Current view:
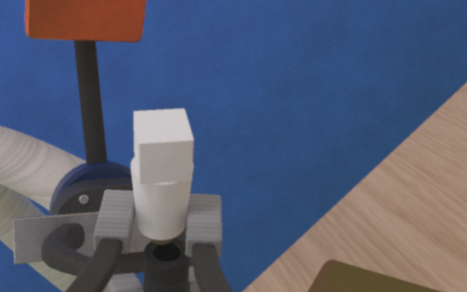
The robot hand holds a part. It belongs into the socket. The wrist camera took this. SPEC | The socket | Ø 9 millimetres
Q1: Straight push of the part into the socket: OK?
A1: No. Tilt the part's back end 3° farther from the camera, pivoting on its tip. Move the part 1.9 mm right. Then guide it straight in.
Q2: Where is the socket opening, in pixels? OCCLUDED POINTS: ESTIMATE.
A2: x=166, y=251
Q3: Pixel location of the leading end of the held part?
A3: x=161, y=236
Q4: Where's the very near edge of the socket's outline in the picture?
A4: x=166, y=260
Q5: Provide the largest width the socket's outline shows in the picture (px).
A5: 28
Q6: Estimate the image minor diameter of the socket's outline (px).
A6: 19
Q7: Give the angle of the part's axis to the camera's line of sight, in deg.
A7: 47
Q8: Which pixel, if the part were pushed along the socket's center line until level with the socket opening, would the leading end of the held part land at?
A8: x=161, y=251
